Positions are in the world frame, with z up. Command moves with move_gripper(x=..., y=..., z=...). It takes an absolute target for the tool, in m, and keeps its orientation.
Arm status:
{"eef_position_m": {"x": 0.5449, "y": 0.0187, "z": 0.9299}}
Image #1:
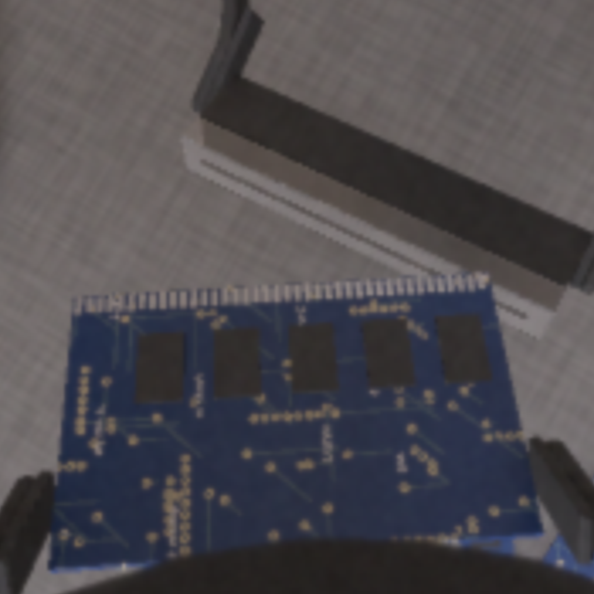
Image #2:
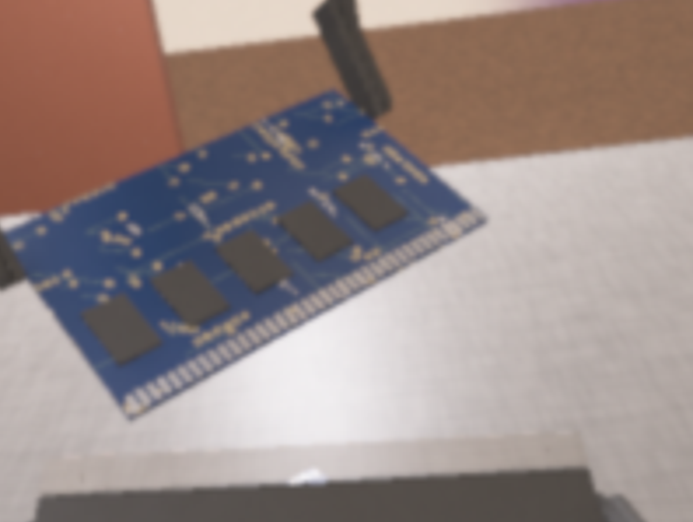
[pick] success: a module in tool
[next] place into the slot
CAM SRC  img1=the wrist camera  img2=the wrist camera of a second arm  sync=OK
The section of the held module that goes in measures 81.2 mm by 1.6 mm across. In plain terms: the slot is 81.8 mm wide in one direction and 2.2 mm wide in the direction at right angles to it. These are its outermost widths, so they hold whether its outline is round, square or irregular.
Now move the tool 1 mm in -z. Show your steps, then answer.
Now at {"x": 0.5449, "y": 0.0187, "z": 0.9299}
Move by {"x": 0.0000, "y": 0.0000, "z": -0.0010}
x: 0.5449 + 0.0000 = 0.5449
y: 0.0187 + 0.0000 = 0.0187
z: 0.9299 - 0.0010 = 0.9289
So: move_gripper(x=0.5449, y=0.0187, z=0.9289)
